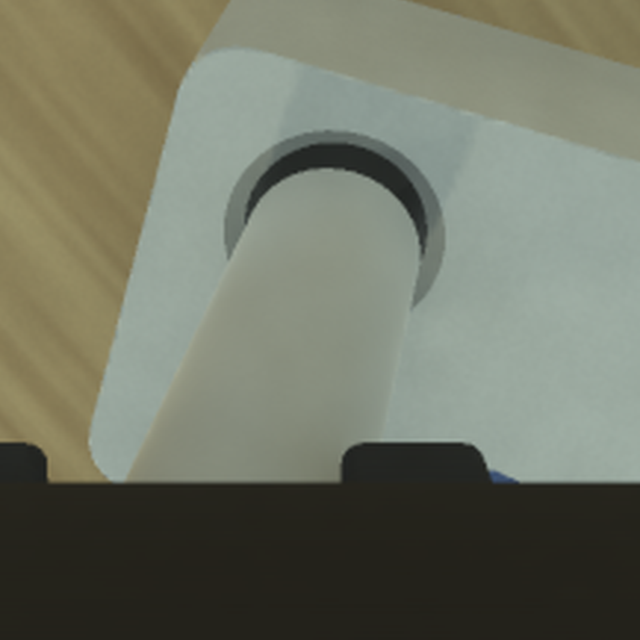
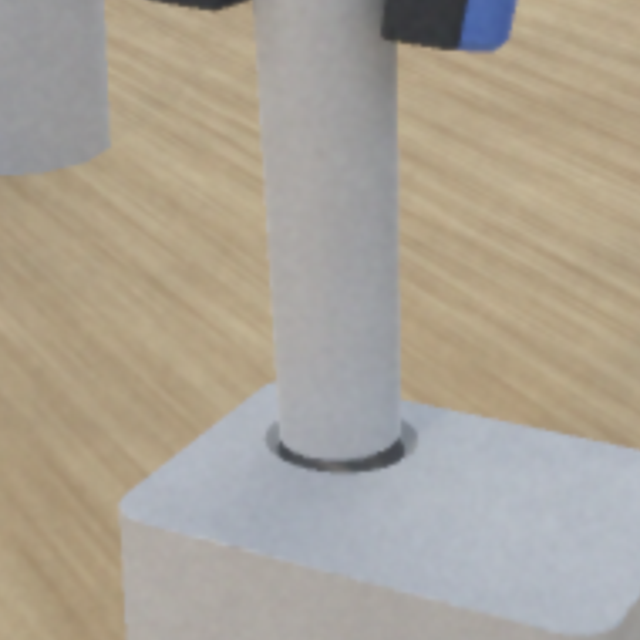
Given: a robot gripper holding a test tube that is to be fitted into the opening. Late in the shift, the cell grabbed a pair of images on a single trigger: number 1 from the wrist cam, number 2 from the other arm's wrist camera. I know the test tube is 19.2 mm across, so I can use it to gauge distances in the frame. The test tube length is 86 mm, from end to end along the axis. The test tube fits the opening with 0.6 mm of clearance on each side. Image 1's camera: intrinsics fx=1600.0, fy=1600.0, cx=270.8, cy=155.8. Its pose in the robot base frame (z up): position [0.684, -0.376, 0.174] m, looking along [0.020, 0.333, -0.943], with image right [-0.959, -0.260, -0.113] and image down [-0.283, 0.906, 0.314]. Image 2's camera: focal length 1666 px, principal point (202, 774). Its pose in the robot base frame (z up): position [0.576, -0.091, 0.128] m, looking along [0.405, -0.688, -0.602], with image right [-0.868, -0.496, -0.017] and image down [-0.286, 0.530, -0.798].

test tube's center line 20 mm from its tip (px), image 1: (305, 329)
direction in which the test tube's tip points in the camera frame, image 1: [0.17, -0.35, 0.92]

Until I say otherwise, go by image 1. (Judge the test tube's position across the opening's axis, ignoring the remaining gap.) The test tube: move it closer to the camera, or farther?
Closer

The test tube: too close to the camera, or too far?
Too far
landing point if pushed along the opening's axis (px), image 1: (333, 244)
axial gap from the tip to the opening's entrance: 1 mm
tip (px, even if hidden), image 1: (333, 247)
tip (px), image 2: (340, 436)
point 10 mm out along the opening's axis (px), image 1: (326, 271)

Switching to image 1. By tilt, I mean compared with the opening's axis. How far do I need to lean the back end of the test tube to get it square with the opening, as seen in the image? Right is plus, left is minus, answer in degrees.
3°
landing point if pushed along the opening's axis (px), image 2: (340, 440)
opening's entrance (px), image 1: (333, 236)
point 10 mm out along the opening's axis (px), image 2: (343, 378)

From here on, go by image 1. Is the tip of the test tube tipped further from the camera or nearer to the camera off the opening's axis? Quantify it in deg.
3 deg nearer

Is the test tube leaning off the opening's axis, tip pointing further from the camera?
no
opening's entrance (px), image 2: (341, 438)
